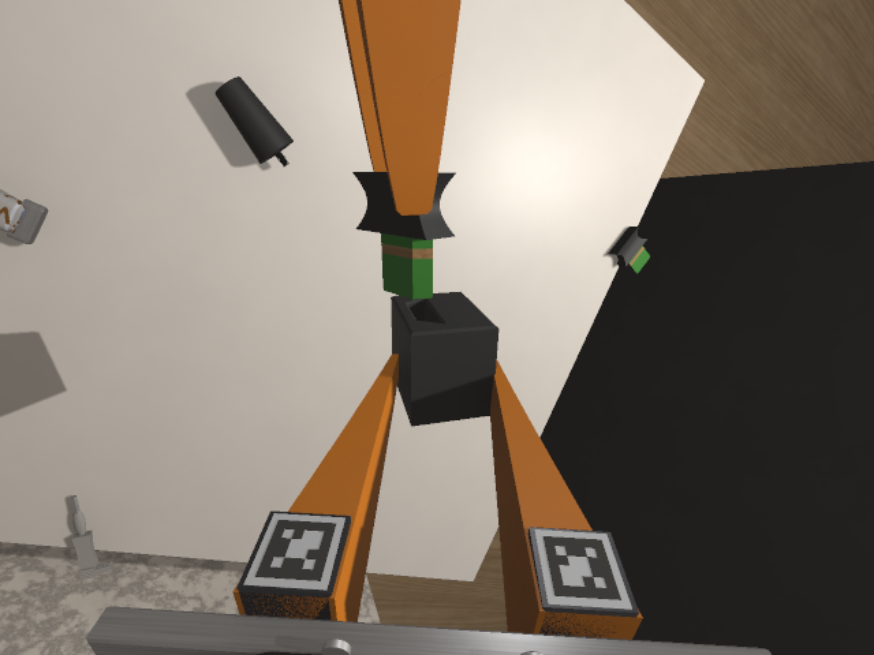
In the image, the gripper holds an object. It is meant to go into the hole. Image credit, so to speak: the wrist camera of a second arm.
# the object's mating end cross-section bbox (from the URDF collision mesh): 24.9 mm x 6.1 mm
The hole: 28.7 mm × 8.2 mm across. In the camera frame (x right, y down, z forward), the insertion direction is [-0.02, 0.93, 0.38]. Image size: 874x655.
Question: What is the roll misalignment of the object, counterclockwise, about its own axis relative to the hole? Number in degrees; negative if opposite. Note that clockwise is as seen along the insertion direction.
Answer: 29

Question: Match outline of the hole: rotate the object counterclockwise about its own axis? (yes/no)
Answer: no
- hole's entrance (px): (422, 310)
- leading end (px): (403, 293)
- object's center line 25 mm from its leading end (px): (402, 224)
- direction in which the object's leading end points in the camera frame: [0.00, 0.94, 0.33]
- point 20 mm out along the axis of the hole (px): (423, 258)
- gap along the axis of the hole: 7.0 mm
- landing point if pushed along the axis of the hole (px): (404, 311)
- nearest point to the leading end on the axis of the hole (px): (422, 292)
